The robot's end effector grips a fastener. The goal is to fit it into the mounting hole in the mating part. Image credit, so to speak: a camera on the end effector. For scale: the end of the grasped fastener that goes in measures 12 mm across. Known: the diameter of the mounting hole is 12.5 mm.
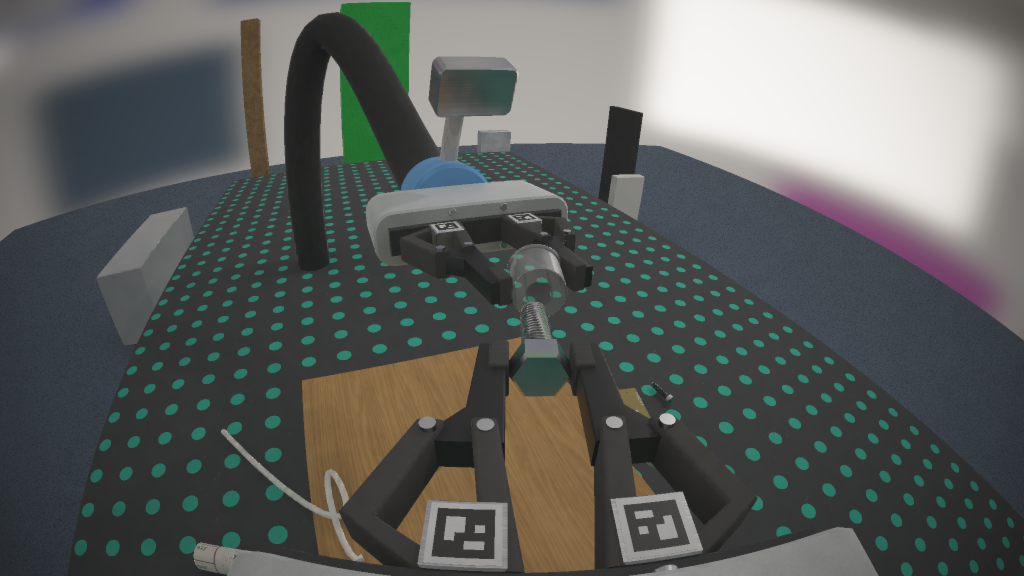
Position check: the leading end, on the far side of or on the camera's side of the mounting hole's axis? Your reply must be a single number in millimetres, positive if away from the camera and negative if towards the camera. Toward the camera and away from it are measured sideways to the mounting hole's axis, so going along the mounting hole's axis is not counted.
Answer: 2.1

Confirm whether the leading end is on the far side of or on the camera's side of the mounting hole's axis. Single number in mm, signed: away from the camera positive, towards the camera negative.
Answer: 2.1

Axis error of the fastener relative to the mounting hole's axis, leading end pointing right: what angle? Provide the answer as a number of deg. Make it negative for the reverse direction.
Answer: 1

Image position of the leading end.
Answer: [533, 313]

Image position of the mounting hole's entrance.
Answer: [539, 294]

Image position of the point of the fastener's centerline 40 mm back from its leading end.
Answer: [540, 370]

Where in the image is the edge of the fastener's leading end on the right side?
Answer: [547, 311]

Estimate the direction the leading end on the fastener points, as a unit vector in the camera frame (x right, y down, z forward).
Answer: [-0.01, -0.43, 0.90]

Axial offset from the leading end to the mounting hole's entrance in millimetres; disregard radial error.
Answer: 12.4 mm

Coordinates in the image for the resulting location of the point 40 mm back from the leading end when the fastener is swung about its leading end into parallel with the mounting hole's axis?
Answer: [542, 370]

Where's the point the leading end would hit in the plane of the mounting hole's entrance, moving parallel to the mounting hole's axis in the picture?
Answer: [531, 299]
